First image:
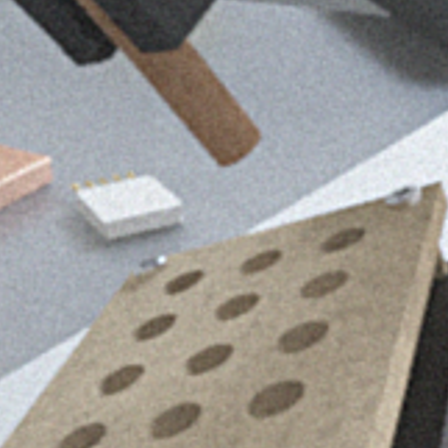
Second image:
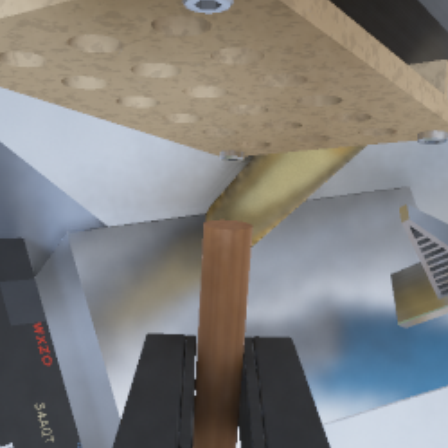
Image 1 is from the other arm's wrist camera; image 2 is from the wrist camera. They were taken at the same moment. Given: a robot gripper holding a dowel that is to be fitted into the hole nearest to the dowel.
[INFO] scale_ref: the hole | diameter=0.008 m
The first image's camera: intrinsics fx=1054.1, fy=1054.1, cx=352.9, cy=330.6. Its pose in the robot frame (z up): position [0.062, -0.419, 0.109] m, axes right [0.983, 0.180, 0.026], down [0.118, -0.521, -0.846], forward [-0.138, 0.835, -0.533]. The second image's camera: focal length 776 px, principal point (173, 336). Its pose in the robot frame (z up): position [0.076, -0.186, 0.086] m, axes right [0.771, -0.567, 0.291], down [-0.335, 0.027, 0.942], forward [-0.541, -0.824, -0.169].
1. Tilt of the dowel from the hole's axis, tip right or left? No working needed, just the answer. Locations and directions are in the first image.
Right
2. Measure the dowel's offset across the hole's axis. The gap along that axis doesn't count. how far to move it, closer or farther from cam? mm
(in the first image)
farther, 2 mm
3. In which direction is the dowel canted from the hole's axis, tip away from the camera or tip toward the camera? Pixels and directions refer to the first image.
Away
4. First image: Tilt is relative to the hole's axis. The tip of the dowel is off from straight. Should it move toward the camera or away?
toward
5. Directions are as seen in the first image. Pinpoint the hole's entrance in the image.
(323, 284)
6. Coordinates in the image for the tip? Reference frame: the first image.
(239, 148)
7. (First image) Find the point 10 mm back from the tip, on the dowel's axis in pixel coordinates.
(193, 92)
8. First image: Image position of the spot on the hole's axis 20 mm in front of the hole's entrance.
(271, 163)
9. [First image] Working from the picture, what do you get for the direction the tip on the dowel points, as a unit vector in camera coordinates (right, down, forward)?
[0.54, 0.63, 0.56]
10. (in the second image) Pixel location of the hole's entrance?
(237, 56)
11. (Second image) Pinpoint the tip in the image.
(228, 224)
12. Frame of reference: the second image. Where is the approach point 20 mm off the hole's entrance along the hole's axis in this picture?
(233, 194)
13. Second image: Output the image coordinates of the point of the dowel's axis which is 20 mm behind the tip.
(220, 347)
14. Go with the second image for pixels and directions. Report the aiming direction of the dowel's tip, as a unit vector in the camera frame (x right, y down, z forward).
[0.04, -0.94, -0.34]
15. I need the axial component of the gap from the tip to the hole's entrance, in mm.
24
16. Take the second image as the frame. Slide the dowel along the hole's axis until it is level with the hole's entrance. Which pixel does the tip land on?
(233, 63)
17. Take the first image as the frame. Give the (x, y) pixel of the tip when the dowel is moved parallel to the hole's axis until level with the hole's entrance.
(305, 297)
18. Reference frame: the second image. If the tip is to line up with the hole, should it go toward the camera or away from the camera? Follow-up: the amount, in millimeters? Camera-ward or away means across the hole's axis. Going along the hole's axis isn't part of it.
4 mm toward
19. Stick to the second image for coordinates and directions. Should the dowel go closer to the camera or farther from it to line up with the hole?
Closer
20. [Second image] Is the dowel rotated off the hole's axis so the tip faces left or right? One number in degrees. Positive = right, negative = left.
+2
